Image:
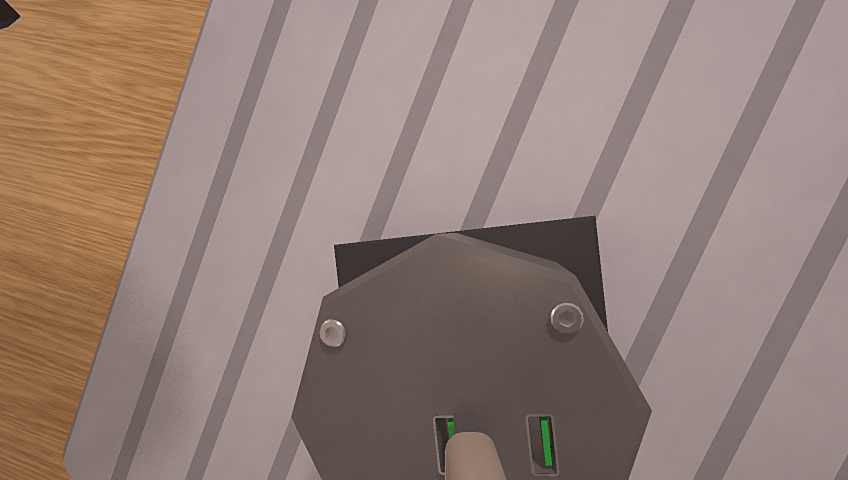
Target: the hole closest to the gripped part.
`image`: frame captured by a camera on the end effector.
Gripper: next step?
Swing the gripped part's rear end 11° to the left and 4° further from the camera, pivoting on its leading end. Twist it 6° anticlockwise, as seen from its rear end. Move the gripped part 2.9 mm to the left and 3.6 mm further from the camera. Then push it straight in.
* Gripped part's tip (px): [463, 439]
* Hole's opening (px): [448, 445]
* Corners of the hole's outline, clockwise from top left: [434, 417], [456, 417], [462, 472], [440, 472]
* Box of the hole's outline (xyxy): [434, 417, 462, 472]
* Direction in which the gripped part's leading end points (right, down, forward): [0.00, 0.00, 1.00]
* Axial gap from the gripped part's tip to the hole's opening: 2.2 mm
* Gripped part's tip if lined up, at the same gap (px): [446, 450]
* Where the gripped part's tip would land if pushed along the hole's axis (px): [464, 434]
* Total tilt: 12°
